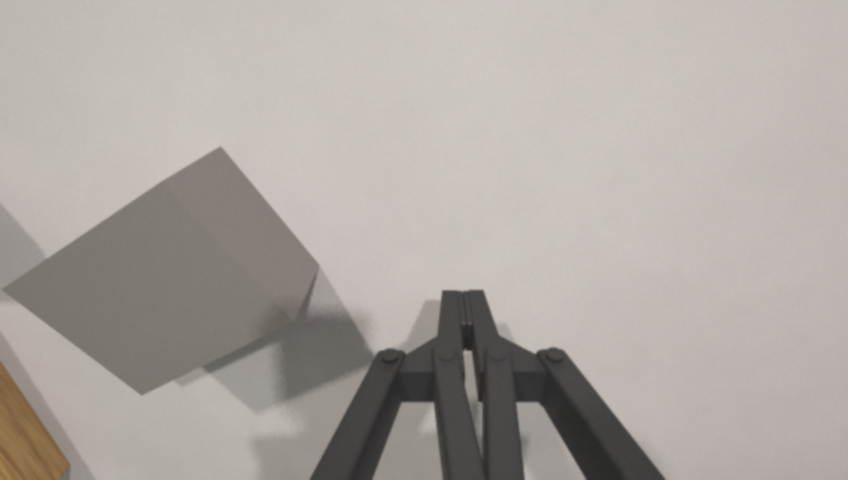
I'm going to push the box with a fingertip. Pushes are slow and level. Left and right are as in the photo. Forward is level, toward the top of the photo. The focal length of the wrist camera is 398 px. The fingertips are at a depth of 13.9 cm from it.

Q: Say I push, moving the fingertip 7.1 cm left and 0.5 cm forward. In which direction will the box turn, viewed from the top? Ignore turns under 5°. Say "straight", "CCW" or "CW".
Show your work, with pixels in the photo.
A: The push goes from (462, 303) to (258, 290).
In the photo, it goes mostly left.
The center of mass is at (179, 275). Projected to the push's height, it's at (172, 283).
The push's line passes through the center of mass.
Pushing left, through the center of mass, slides it with almost no turn.
Answer: straight
